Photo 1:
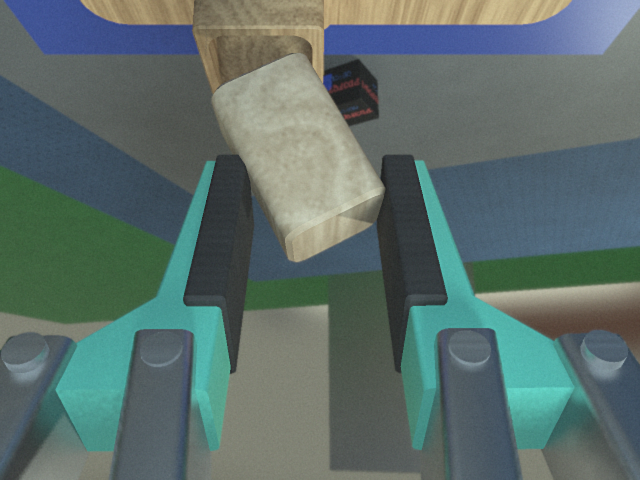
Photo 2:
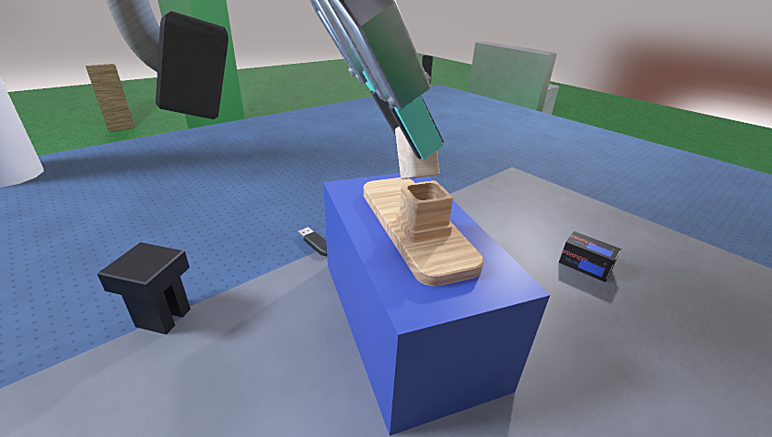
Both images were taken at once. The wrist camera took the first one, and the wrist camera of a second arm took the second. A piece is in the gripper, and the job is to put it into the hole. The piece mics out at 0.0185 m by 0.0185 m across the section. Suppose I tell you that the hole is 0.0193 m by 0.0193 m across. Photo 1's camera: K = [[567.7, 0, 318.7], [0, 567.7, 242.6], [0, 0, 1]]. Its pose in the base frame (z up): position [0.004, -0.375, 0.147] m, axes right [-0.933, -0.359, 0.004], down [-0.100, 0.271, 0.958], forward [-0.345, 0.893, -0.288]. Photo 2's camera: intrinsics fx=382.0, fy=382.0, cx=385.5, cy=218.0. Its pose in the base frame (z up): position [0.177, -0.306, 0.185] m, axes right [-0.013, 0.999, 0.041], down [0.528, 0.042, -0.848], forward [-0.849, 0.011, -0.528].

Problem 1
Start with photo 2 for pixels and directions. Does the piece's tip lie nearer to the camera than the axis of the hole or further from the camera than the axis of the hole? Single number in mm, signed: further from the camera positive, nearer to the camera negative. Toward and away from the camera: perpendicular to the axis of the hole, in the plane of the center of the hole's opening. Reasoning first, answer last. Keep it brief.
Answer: Photo 2: tip at (420, 177), hole at (426, 191)
Photo 1: tip at (260, 94), hole at (263, 66)
Let g be the gap along the axis, d the offset away from photo 2's camera, and s the offset to the right in photo 2
s ≈ -4.6 mm
In photo 2 it looks 7.3 mm out along the axis: 0.89 g + 0.46 d + 0.01 s = 7.3
In photo 1 it looks -0.3 mm across the axis (right is positive): 0.93 d - 0.37 s = -0.3
Solving: g = 9.4 mm, d = -2.2 mm
Answer: -2.2

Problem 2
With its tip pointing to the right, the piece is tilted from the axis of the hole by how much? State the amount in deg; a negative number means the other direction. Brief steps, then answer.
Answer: Tip at (420, 177)
10 mm back along its center line: (418, 159)
If it were straight, that would be at (421, 161)
The difference has a component of 3.8 px to the left
At about 1.79 px/mm, that's 3.8 / 1.79 = 2.1 mm
Its back end leans asin(2.1 / 10) = 12° that way, so its tip points to the right
Answer: 12

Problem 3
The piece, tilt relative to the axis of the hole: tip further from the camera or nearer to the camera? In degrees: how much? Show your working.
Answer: If it were straight, the piece would be seen about 65° from end-on
It's seen about 90° from end-on
Its back end leans 90 - 65 = 25° further from the camera, so its tip points nearer to the camera
Answer: Nearer, 25°

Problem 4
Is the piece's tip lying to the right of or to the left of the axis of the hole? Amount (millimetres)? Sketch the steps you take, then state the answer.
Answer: Tip at (420, 177), hole at (426, 191)
Gap along the axis ≈ 9.3 mm
Pushed straight in, it lands at (418, 192)
Its miss has a component of 8.0 px to the left
Scale that way ≈ 1.72 px/mm
Offset = 8.0 / 1.72 = 4.7 mm
Answer: Left, 4.7 mm

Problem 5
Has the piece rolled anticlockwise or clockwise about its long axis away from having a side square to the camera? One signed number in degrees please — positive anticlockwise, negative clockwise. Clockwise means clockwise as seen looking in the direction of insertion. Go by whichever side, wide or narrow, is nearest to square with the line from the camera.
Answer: 24
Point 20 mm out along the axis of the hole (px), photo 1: (260, 160)
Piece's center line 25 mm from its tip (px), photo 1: (325, 208)
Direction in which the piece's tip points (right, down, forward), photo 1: [-0.47, -0.85, 0.25]
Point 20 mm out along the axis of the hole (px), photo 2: (430, 159)
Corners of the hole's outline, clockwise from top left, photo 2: (405, 185), (434, 182), (449, 196), (418, 201)
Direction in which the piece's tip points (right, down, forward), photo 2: [0.12, 0.99, 0.10]
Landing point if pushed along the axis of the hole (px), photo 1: (262, 50)
